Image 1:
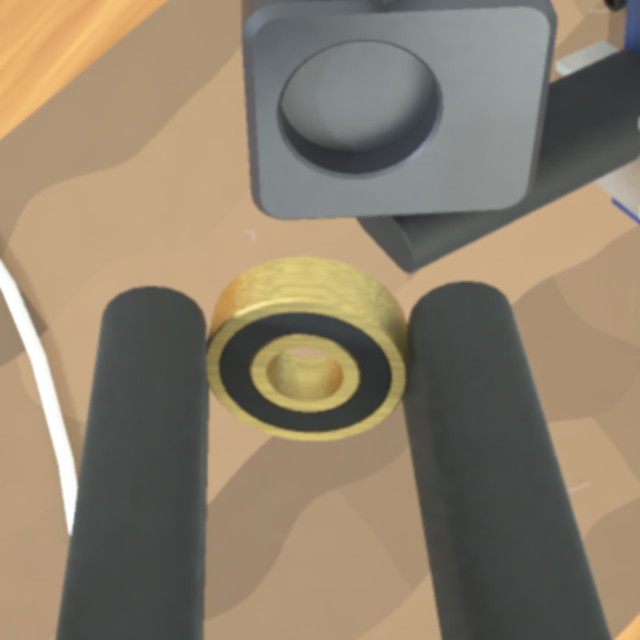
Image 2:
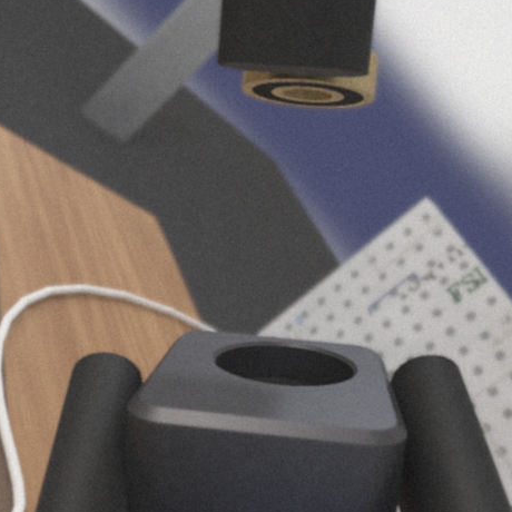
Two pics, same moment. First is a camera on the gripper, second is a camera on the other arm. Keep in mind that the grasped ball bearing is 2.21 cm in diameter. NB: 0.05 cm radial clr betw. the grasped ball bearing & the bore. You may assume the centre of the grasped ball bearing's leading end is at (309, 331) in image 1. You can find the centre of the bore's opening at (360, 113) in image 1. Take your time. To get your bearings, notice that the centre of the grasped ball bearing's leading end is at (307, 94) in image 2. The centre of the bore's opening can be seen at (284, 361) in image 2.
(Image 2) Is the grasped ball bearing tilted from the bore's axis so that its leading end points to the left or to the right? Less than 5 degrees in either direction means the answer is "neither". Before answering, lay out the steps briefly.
Leading end at (307, 94)
10 mm back along its center line: (313, 33)
If it were straight, that would be at (312, 32)
The difference has a component of 1.0 px to the right
At about 6.07 px/mm, that's 1.0 / 6.07 = 0.2 mm
Its rear end leans asin(0.2 / 10) = 1° that way, so its leading end points to the left
=> neither

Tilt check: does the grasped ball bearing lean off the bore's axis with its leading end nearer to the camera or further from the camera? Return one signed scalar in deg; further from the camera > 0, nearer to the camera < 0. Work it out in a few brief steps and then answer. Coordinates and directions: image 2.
If it were straight, the grasped ball bearing would be seen about 94° from end-on
It's seen about 101° from end-on
Its rear end leans 101 - 94 = 7° further from the camera, so its leading end points nearer to the camera
=> -7

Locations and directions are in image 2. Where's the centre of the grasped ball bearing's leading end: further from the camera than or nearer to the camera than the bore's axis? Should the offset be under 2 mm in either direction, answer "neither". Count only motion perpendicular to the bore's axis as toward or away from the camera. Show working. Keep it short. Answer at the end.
Image 2: leading end at (307, 94), bore at (284, 361)
Image 1: leading end at (309, 331), bore at (360, 113)
Let g be the gap along the axis, d the offset away from image 2's camera, and s the offset to the right in image 2
s ≈ 0.0 mm
In image 2 it looks 44.6 mm out along the axis: 0.96 g + 0.29 d = 44.6
In image 1 it looks -9.7 mm across the axis (right is positive): -0.99 d + 0.14 s = -9.7
Solving: g = 43.5 mm, d = 9.8 mm
=> Further
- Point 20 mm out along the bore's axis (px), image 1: (374, 197)
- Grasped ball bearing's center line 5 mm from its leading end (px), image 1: (305, 364)
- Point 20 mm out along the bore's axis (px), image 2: (294, 242)
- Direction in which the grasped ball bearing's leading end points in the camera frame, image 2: [-0.10, 0.99, 0.07]
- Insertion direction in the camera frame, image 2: [-0.07, 0.98, 0.20]
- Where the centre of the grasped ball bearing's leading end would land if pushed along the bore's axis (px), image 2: (286, 345)
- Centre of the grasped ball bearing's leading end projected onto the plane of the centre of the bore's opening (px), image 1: (292, 117)

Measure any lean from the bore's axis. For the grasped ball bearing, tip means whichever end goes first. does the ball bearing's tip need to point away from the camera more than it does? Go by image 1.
no

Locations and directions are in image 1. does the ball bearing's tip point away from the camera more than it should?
yes
